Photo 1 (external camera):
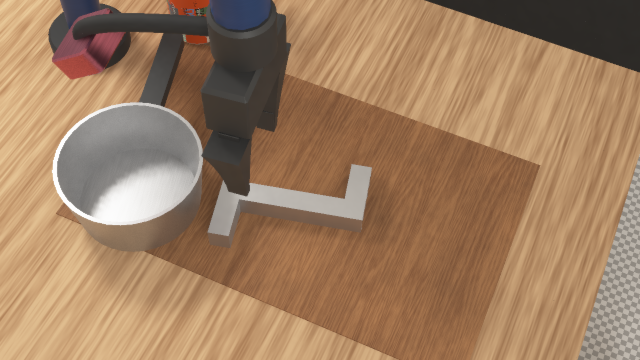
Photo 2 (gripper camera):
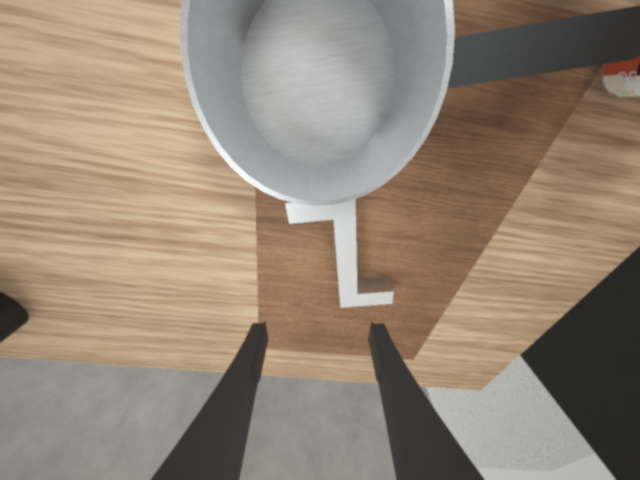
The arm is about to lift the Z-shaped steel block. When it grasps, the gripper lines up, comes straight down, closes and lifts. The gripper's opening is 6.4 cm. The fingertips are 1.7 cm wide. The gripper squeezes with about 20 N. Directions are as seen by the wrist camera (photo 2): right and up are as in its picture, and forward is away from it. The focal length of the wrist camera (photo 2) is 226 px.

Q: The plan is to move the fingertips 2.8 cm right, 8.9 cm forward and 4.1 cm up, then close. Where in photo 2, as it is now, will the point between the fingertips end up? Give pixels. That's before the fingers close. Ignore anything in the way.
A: [346, 255]

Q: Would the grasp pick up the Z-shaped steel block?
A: No.
